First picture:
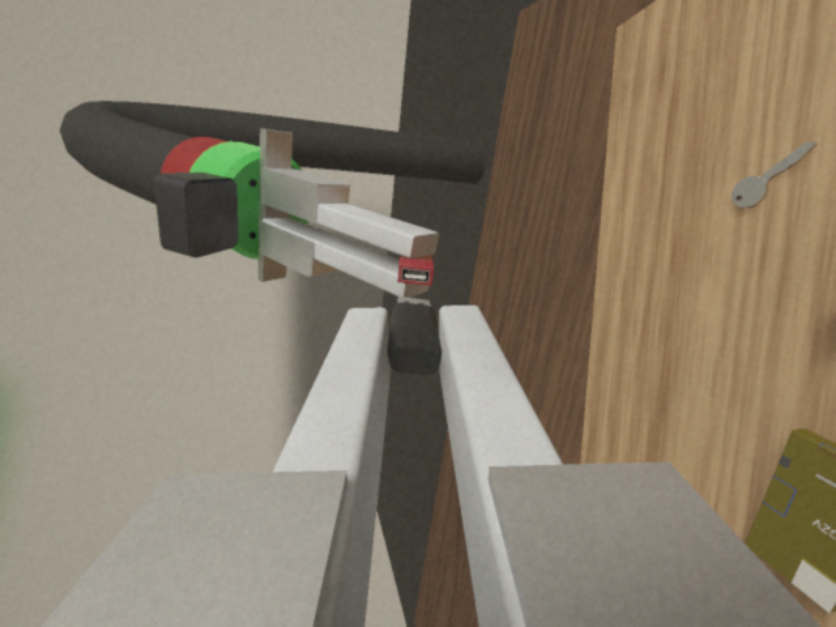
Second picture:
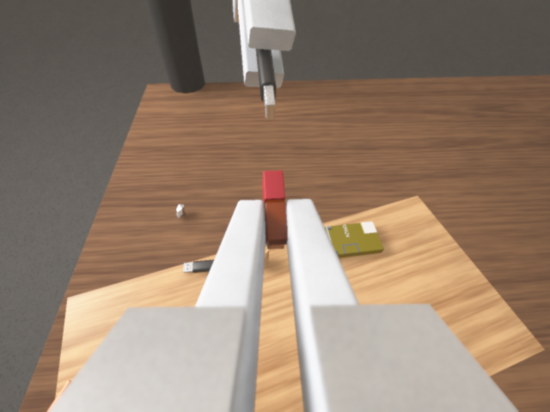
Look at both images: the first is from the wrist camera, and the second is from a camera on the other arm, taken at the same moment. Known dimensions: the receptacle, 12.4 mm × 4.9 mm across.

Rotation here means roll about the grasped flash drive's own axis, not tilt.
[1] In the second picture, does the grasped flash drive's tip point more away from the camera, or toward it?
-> toward

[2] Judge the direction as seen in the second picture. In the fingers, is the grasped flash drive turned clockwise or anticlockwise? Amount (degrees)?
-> anticlockwise, 9.1°
